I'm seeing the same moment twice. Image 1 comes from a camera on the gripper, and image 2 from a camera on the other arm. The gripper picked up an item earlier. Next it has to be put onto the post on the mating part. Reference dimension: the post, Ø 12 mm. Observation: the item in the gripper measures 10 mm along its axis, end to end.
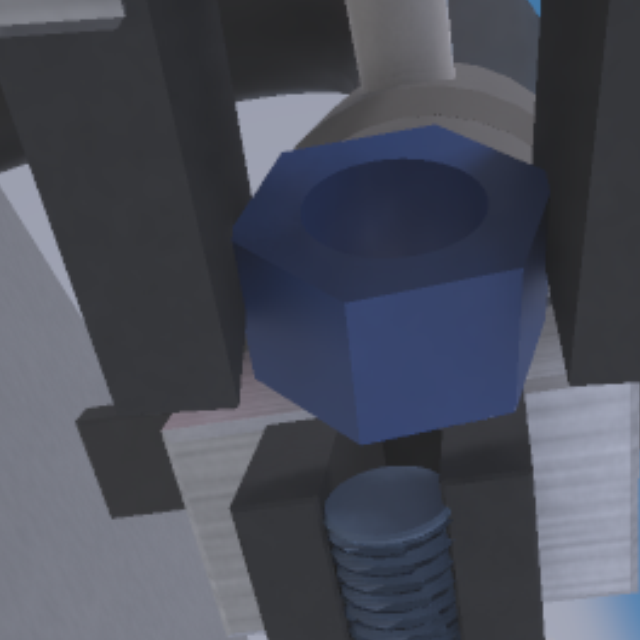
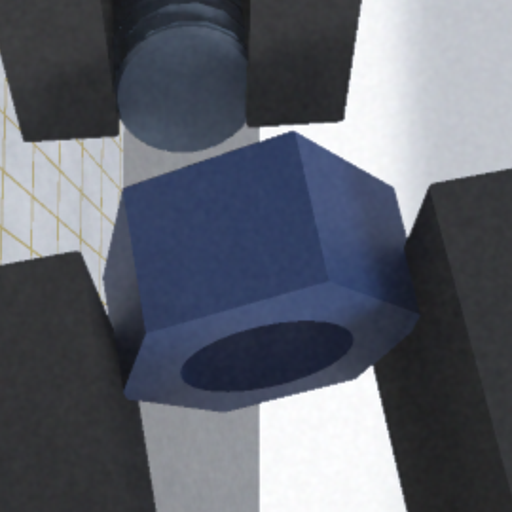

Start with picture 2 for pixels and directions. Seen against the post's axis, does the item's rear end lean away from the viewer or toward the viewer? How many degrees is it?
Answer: away, 10°

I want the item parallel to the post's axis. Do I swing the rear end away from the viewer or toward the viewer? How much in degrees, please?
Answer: toward, 10°

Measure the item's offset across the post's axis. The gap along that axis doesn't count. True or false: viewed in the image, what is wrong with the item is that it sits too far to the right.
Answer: True

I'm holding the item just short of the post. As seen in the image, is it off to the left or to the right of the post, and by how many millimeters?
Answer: To the right, 3 mm

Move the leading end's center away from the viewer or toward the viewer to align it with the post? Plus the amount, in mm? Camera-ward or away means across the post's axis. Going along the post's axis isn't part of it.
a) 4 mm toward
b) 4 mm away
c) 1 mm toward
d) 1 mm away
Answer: c

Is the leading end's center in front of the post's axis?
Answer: no

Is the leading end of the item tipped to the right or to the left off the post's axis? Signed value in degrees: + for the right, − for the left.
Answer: -4

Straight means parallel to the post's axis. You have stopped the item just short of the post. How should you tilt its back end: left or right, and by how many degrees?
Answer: Left, 4°
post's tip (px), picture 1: [388, 499]
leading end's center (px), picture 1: [402, 352]
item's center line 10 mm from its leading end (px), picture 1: [394, 209]
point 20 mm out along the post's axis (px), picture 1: [346, 239]
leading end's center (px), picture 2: [240, 231]
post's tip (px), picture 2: [186, 98]
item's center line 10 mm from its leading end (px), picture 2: [265, 357]
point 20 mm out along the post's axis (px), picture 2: [208, 311]
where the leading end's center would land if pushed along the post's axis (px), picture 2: [224, 107]
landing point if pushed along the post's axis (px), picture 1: [422, 502]
